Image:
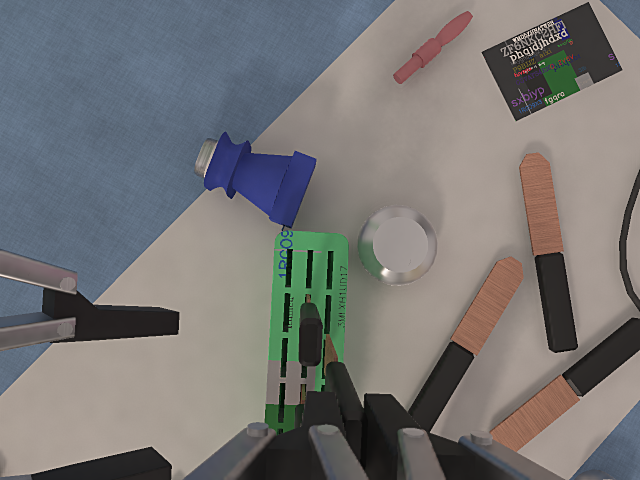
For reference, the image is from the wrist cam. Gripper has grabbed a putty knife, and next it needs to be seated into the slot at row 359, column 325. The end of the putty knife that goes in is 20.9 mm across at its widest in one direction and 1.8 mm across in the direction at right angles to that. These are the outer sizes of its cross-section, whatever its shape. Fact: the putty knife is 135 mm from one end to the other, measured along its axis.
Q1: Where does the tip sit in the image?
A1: (325, 350)
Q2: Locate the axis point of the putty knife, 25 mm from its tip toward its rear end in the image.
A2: (328, 359)
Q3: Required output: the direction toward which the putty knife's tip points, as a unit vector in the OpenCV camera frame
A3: [-0.04, 0.04, 1.00]
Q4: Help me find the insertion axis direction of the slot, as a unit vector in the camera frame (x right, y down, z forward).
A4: [-0.04, 0.04, 1.00]
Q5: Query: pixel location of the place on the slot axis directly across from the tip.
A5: (325, 360)
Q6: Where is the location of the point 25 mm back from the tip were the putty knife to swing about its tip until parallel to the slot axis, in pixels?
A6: (328, 359)
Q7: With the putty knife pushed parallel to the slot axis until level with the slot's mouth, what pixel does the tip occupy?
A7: (325, 349)
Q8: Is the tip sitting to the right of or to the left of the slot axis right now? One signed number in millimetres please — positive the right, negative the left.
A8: 0.1
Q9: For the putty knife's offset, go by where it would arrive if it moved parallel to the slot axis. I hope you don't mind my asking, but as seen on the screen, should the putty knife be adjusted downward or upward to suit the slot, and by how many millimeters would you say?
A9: Downward, 5.8 mm
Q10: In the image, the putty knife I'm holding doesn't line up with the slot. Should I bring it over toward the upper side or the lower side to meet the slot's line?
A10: lower
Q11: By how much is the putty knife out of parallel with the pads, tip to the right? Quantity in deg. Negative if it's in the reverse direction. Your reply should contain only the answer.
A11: 0
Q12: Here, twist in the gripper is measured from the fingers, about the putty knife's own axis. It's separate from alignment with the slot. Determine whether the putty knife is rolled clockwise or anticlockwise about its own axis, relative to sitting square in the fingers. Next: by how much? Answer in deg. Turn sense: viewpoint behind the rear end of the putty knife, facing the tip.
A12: 0°
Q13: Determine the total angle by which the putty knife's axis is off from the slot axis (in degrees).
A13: 0°
